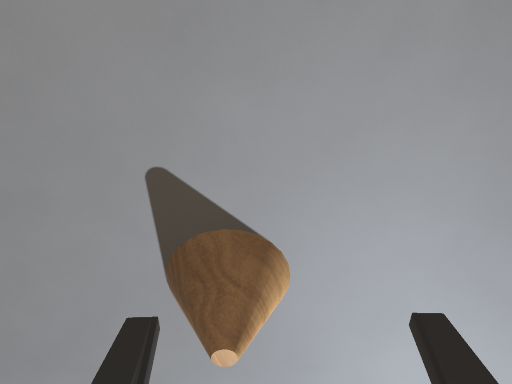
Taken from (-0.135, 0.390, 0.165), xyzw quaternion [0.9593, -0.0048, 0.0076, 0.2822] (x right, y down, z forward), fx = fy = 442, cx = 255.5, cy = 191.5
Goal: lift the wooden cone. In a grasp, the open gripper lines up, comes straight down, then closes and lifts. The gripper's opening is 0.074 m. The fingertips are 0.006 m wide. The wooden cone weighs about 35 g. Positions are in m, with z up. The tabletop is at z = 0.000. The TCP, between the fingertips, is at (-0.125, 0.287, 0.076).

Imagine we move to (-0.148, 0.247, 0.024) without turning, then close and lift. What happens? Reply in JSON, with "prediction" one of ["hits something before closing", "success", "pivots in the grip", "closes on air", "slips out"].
{"prediction": "slips out"}
